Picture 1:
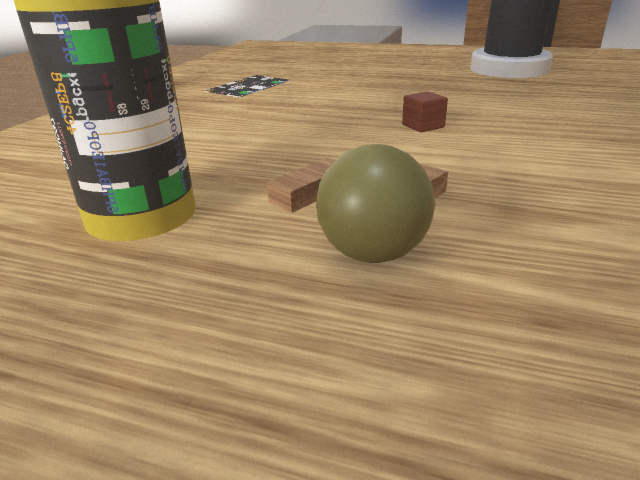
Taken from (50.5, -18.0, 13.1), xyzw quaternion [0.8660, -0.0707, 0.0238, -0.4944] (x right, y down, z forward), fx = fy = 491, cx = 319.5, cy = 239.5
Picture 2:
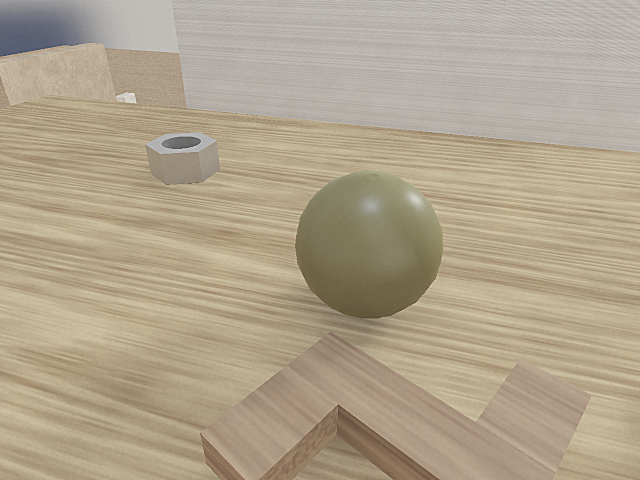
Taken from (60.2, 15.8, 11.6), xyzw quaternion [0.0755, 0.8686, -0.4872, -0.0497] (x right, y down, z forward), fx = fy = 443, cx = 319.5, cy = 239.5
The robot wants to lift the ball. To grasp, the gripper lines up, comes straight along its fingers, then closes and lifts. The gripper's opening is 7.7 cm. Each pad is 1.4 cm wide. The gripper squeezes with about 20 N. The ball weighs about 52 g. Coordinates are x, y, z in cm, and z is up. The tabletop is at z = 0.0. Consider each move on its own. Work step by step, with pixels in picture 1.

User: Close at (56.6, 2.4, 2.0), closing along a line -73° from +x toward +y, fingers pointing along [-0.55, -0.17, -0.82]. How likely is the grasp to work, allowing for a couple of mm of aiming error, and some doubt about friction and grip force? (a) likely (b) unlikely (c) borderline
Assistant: Open fingertips: (350, 185) and (439, 251)
Their height above the table: 2.0 cm
Way in: clear.
The fingers overlap it by 2.8 cm from their tips.
Width at the pads: 5.2 cm
Once gripped, the pads press on it about 10° from head-on.
Weight: about 52 g
Center of mass: (374, 204)
The pads can hold that.
Answer: a

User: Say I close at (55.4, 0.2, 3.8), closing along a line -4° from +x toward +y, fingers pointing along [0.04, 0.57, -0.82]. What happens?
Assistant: Open fingertips: (288, 208) and (468, 196)
Their height above the table: 3.8 cm
Way in: clear.
The fingers overlap it by 0.7 cm from their tips.
They meet a corner or a slope.
That's too steep for friction to hold.
Answer: It slips out as the fingers close.

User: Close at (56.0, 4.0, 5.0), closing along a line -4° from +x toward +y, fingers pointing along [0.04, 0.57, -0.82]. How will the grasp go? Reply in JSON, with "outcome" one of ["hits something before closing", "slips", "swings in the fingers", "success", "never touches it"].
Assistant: Open fingertips: (290, 148) and (450, 139)
Their height above the table: 5.0 cm
Way in: clear.
The fingers overlap it by 0.9 cm from their tips.
They meet a corner or a slope.
That's too steep for friction to hold.
Answer: {"outcome": "slips"}
